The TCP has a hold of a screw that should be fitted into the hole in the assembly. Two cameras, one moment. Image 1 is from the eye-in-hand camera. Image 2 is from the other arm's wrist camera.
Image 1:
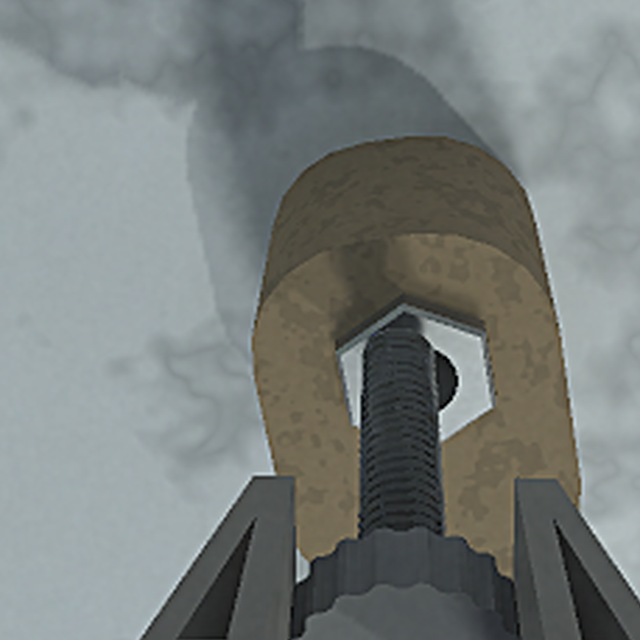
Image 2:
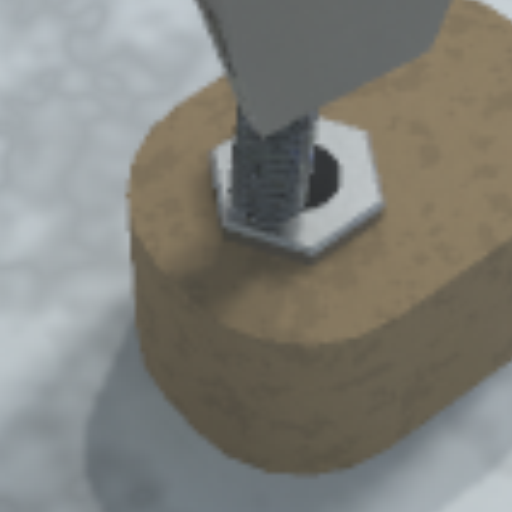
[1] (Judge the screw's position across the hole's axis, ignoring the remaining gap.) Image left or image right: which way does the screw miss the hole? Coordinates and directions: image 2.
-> Image left
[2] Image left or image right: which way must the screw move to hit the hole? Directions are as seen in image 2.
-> Image right
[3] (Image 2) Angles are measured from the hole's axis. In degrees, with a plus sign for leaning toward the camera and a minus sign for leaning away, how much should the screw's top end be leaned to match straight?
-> +4°
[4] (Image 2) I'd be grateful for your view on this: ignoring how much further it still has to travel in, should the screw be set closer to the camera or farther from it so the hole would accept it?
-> farther
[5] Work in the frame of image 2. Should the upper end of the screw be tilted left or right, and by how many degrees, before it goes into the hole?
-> Left, 5 degrees
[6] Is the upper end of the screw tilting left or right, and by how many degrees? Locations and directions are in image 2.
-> Right, 5 degrees
